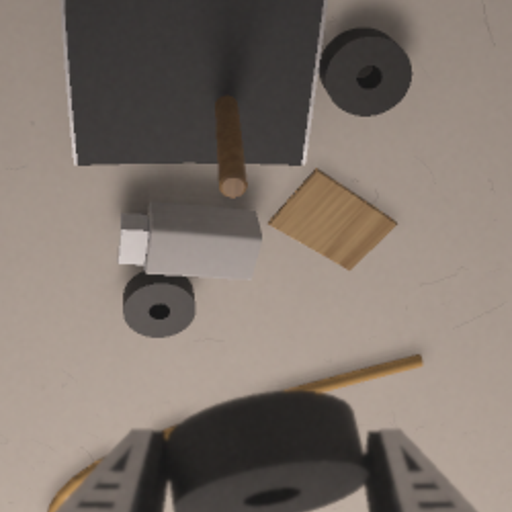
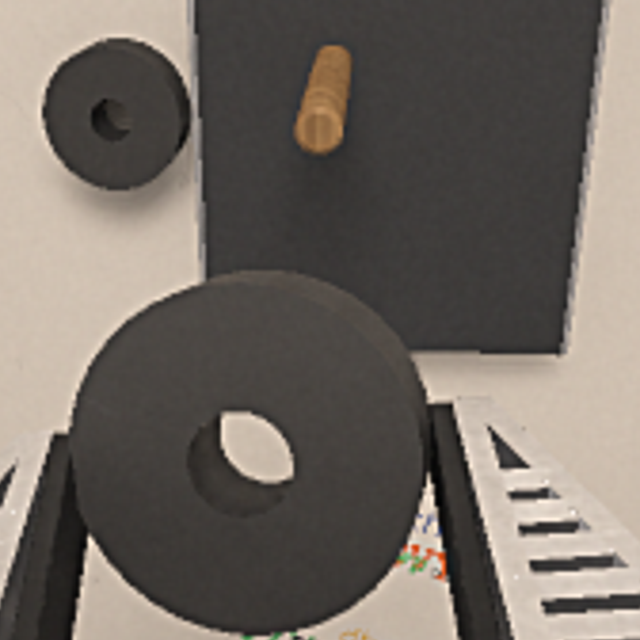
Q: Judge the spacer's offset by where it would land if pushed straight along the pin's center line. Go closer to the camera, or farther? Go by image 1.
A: Farther.

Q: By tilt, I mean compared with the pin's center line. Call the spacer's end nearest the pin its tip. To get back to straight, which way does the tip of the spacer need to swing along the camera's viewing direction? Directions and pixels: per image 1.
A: Away from the camera

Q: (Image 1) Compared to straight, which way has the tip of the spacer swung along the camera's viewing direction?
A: Toward the camera

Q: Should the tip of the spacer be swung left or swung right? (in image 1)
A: It should be swung right.

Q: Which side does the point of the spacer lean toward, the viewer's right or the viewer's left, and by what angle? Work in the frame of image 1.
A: The viewer's left, 5°

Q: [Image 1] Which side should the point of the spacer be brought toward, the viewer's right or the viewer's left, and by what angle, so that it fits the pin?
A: The viewer's right, 5°
